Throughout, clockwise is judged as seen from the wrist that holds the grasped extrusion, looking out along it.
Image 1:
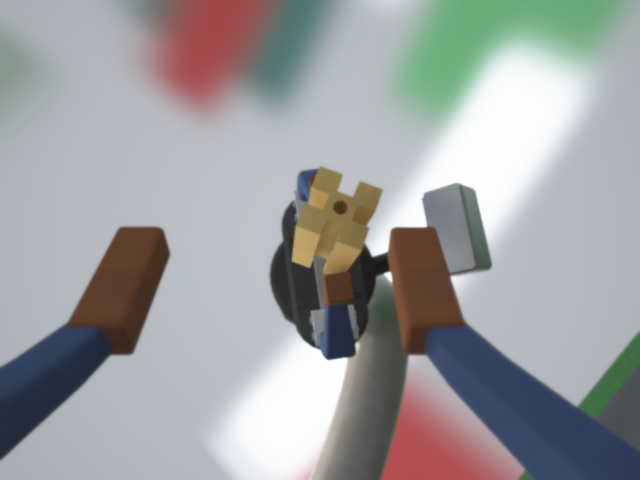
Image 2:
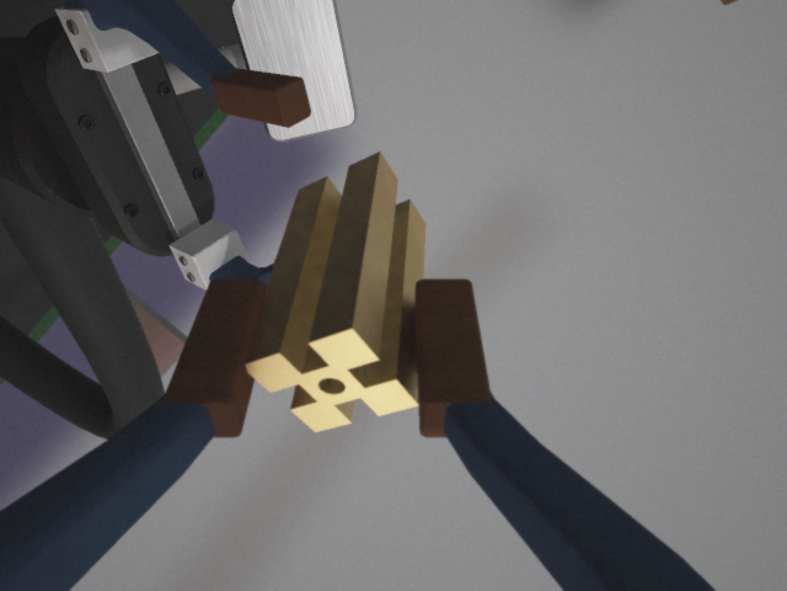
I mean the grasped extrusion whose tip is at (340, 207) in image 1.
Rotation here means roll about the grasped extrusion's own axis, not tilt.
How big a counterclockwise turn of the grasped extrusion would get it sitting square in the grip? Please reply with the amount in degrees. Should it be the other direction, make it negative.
-29

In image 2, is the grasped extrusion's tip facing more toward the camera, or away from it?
Away
